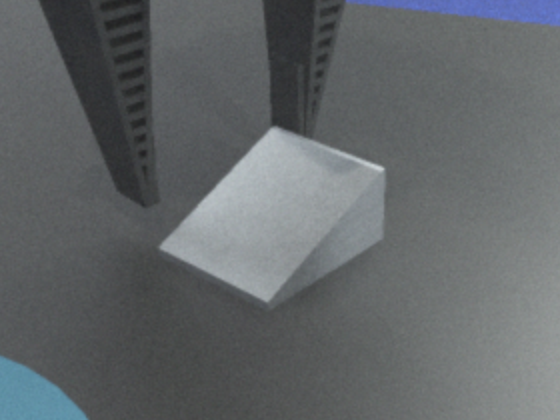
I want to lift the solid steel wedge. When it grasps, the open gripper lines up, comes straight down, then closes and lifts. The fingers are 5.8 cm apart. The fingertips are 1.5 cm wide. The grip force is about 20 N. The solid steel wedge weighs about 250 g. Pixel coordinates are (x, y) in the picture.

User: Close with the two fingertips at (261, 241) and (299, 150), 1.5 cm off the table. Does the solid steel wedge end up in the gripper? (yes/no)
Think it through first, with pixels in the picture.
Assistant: Way in: clear.
The fingers overlap it by 1.0 cm from their tips.
They meet a corner or a slope.
That's too steep for friction to hold.
Answer: no
